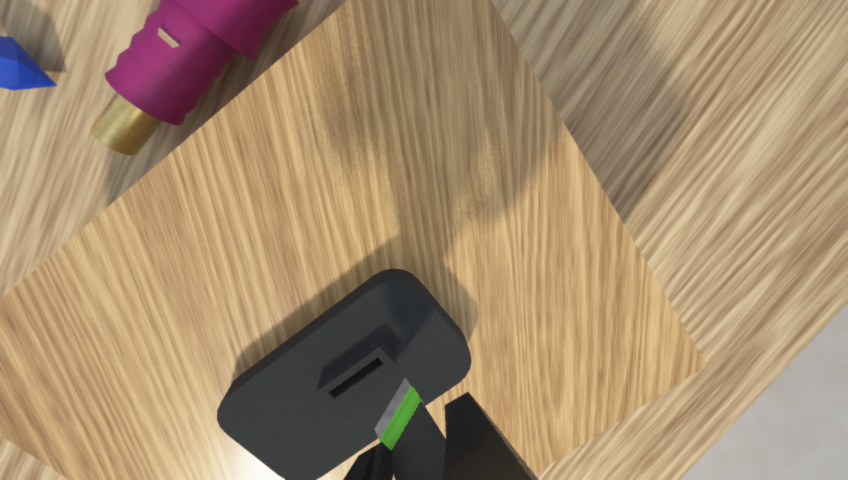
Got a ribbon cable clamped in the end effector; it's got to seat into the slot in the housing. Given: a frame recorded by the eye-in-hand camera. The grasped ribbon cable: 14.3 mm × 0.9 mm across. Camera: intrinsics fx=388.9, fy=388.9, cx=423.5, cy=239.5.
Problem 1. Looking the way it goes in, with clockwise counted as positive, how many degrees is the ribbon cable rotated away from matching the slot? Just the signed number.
-18.4

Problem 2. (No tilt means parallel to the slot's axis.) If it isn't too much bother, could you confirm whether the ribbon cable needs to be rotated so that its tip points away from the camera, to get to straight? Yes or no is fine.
No

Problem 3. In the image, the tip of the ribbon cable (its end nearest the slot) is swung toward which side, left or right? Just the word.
left

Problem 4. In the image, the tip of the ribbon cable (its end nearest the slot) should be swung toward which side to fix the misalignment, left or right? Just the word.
right

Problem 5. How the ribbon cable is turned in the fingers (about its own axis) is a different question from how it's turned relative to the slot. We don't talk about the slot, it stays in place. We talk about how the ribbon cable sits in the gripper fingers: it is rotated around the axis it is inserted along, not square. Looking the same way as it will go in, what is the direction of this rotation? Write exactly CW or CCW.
CCW

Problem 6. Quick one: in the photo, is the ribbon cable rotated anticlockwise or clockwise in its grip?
It's rotated anticlockwise in its grip.

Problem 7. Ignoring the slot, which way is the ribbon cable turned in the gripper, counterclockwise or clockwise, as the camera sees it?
It's turned counterclockwise in the gripper.

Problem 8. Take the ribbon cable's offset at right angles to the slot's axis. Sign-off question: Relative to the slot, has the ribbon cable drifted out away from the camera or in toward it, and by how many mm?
Out away from the camera, 3.2 mm

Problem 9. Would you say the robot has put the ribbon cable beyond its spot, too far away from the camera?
Yes

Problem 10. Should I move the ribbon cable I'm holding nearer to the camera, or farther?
I should move it nearer.

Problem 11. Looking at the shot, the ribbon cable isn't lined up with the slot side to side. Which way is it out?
Right

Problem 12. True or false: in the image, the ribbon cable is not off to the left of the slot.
True
